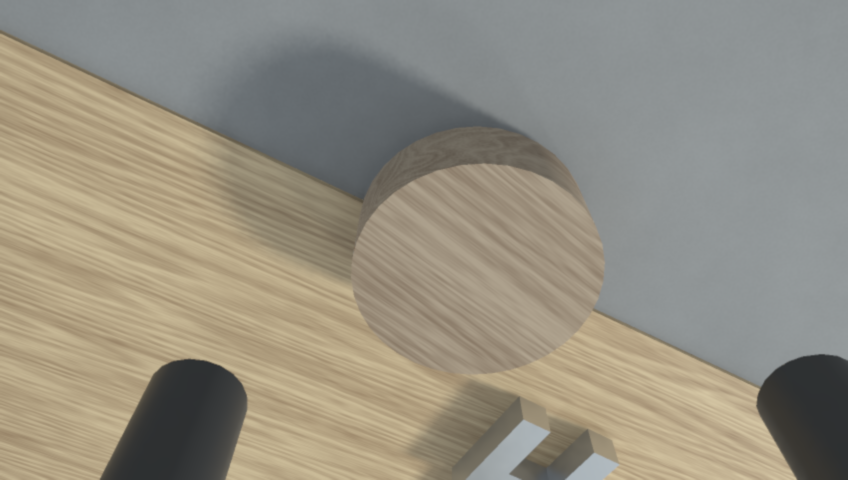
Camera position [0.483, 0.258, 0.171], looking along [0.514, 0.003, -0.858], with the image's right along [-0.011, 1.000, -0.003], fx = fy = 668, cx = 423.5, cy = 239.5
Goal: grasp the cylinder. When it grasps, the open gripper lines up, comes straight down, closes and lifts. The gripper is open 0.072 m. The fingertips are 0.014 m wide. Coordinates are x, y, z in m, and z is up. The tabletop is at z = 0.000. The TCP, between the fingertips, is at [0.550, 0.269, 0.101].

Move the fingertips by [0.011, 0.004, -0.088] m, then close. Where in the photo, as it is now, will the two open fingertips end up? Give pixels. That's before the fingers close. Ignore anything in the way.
[344, 189] and [617, 186]

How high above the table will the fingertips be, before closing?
0.013 m

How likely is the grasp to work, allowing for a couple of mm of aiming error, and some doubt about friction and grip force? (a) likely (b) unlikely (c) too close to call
b

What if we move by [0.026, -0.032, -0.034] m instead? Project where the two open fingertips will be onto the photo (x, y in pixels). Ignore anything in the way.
[146, 367] and [496, 364]
